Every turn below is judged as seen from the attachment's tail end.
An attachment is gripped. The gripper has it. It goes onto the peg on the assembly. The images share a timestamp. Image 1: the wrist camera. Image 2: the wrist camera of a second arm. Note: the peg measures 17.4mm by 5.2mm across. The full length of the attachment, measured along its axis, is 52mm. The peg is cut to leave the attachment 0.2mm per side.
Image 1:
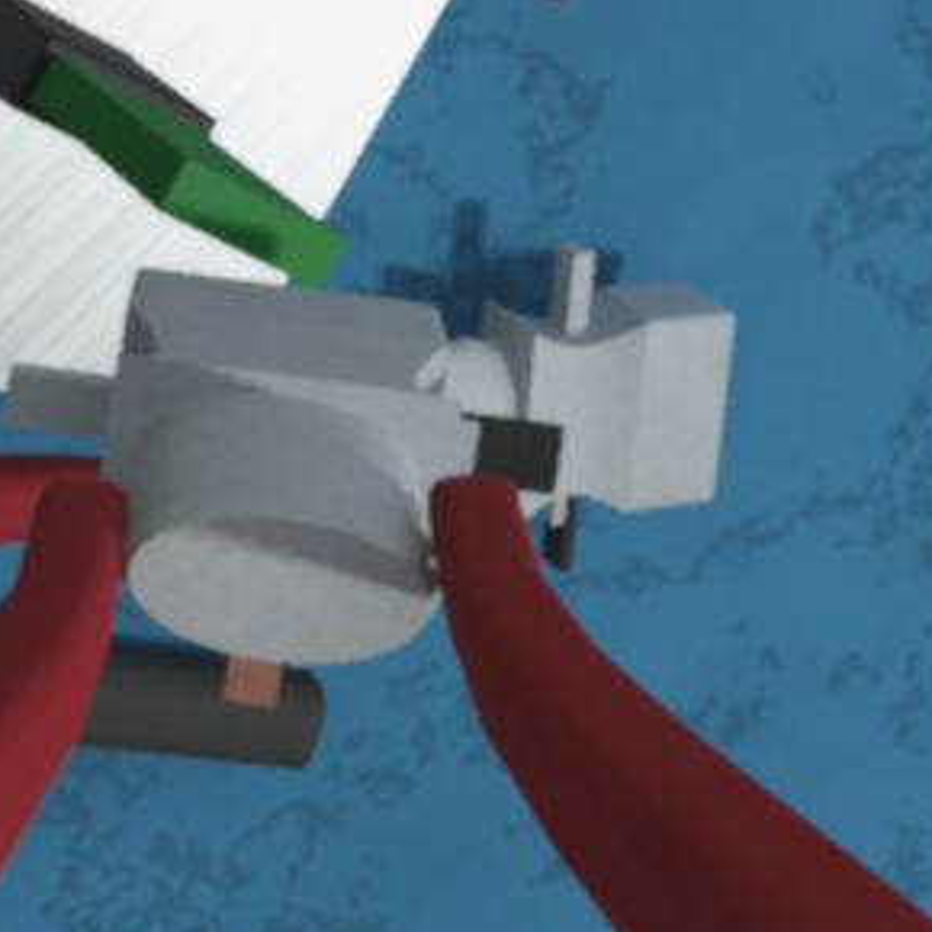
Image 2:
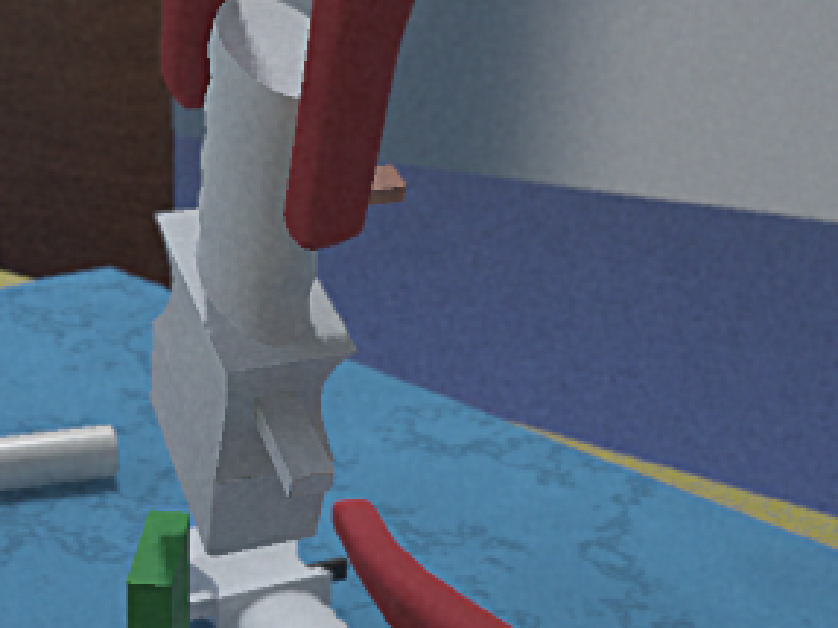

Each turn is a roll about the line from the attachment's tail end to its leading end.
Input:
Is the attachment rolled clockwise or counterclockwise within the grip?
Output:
Clockwise
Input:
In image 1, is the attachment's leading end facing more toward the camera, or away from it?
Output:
Away
